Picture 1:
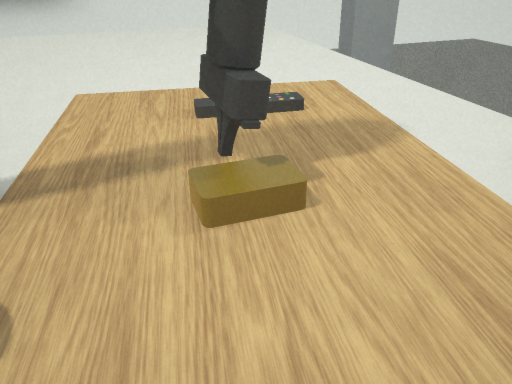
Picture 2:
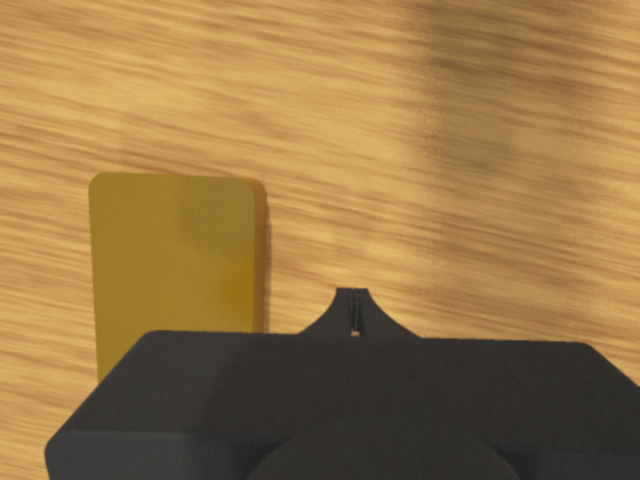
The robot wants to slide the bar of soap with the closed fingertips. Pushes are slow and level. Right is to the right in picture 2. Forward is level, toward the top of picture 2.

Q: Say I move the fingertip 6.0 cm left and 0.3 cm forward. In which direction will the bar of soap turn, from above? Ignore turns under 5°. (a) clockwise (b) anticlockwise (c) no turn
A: c

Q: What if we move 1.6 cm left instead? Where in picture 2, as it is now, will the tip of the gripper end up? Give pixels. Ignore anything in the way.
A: (310, 300)
